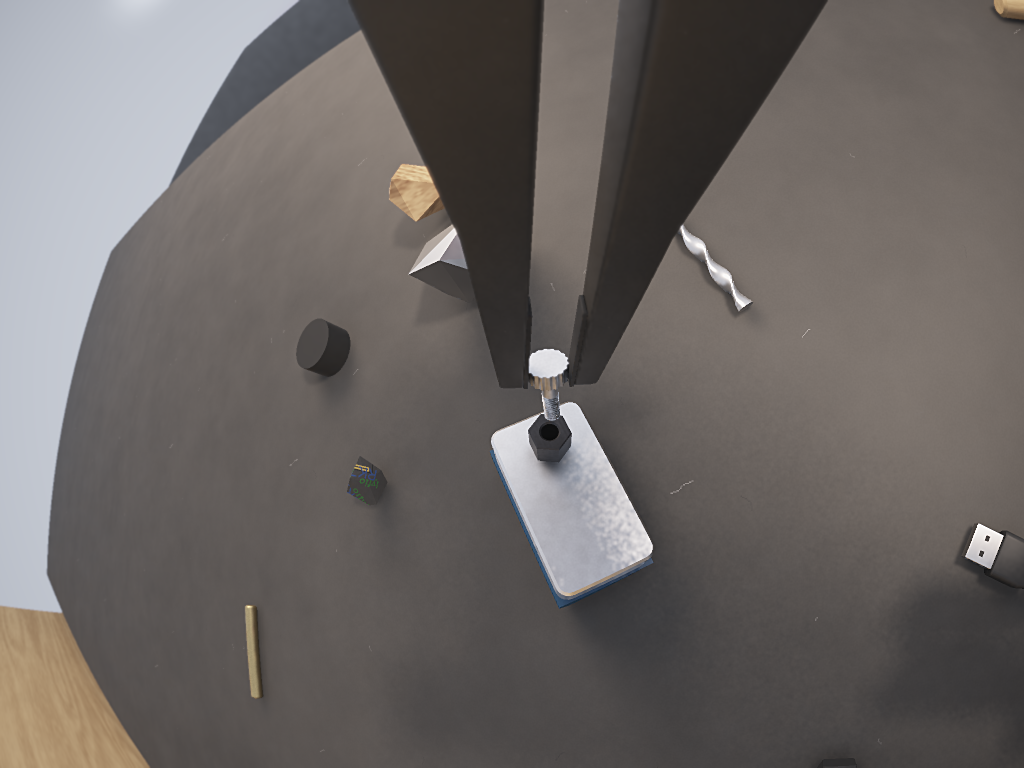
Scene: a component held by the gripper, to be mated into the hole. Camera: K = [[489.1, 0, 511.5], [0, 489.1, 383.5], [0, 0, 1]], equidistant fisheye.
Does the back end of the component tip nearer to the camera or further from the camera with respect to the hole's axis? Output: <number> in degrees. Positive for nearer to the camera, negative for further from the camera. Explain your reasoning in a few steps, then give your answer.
If it were straight, the component would be seen about 26° from end-on
It's seen about 42° from end-on
Its back end leans 42 - 26 = 16° further from the camera, so its tip points nearer to the camera
So: -16
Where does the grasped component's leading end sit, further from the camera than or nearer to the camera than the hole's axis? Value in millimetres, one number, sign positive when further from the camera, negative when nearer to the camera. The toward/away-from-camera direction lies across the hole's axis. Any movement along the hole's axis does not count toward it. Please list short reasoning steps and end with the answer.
Tip at (552, 415), hole at (549, 431)
Gap along the axis ≈ 12.0 mm
Pushed straight in, it lands at (552, 430)
Its miss has a component of 0.3 px further from the camera
Scale that way ≈ 2.77 px/mm
Offset = 0.3 / 2.77 = 0.1 mm
So: 0.1
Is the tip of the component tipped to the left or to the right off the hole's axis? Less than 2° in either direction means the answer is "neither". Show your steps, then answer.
Tip at (552, 415)
20 mm back along its center line: (547, 367)
If it were straight, that would be at (551, 383)
The difference has a component of 4.2 px to the left
At about 3.63 px/mm, that's 4.2 / 3.63 = 1.2 mm
Its back end leans asin(1.2 / 20) = 3° that way, so its tip points to the right
So: right
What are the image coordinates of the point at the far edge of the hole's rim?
(549, 423)
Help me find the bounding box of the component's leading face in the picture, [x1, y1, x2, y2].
[544, 409, 560, 420]
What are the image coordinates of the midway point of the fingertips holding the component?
(547, 379)
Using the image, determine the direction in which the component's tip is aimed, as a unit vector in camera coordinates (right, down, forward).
[0.13, 0.71, 0.69]
